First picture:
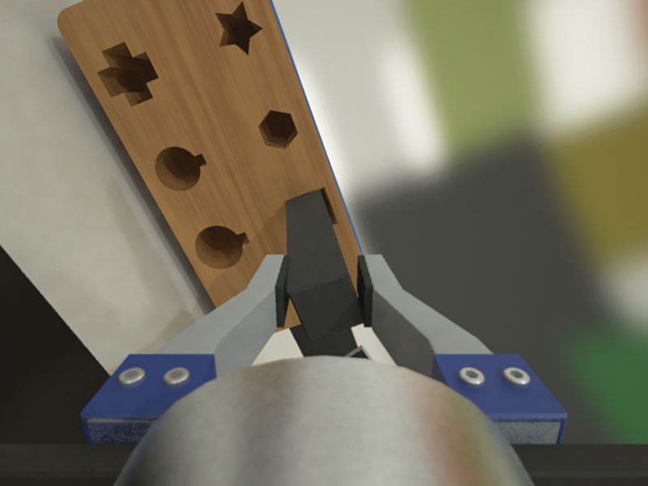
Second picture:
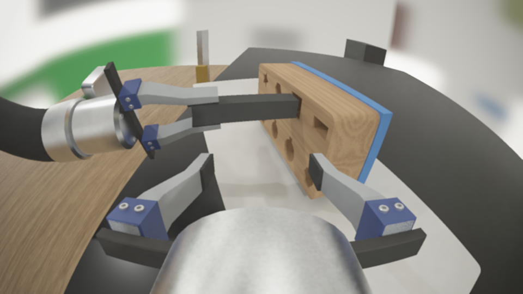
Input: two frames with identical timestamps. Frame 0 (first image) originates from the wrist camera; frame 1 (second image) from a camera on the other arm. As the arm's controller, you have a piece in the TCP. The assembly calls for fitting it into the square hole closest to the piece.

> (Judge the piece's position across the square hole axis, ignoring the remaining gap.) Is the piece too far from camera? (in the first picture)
No
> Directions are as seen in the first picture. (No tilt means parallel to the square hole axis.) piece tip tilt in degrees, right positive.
-2.1
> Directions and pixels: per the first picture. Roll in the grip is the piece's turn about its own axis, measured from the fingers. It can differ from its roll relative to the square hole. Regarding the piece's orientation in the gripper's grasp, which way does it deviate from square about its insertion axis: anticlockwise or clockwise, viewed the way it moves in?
Anticlockwise
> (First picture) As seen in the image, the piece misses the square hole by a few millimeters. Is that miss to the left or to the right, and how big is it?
To the left, 1.4 mm
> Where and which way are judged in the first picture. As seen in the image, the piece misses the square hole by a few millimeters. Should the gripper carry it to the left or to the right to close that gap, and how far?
To the right, 1.4 mm
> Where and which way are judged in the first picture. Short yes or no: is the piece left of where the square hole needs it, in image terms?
Yes
